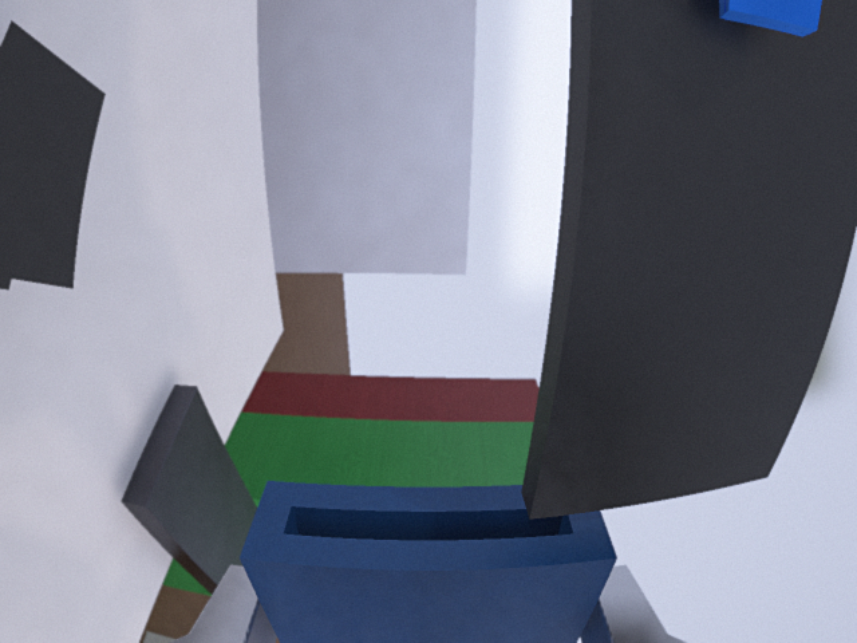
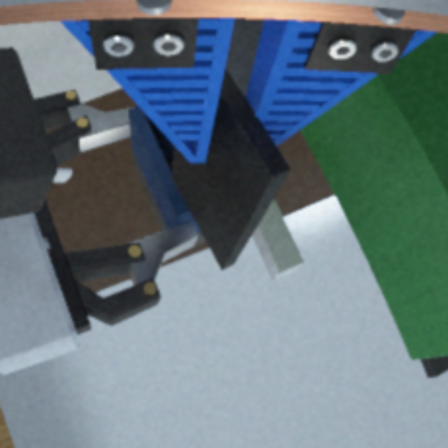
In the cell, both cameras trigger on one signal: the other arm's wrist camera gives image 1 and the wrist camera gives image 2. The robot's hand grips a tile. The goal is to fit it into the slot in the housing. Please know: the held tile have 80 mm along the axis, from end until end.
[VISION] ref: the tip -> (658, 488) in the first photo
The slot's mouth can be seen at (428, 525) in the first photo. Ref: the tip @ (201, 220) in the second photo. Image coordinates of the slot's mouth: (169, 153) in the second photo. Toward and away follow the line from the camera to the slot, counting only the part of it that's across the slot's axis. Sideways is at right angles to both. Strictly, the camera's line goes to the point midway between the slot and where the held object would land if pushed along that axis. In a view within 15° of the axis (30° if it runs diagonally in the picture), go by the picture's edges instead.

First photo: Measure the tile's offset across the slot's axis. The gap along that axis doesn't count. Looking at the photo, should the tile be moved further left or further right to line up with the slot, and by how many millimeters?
Further left, 30 mm

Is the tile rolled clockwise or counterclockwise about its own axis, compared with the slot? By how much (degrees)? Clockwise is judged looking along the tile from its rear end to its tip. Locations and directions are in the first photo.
counterclockwise, 4°

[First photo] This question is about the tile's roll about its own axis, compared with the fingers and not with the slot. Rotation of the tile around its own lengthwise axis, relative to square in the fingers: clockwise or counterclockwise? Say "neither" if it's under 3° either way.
counterclockwise

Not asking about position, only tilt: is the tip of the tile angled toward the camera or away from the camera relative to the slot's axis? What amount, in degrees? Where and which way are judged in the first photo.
0°

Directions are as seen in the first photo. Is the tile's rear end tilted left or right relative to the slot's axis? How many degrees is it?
right, 1°
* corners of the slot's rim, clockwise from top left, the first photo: (291, 506), (565, 506), (573, 533), (283, 533)
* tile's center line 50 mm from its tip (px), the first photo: (751, 90)
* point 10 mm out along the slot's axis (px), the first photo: (428, 472)
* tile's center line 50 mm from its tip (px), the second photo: (219, 158)
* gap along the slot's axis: 6 mm
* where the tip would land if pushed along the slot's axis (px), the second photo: (200, 225)
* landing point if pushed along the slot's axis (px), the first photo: (647, 516)
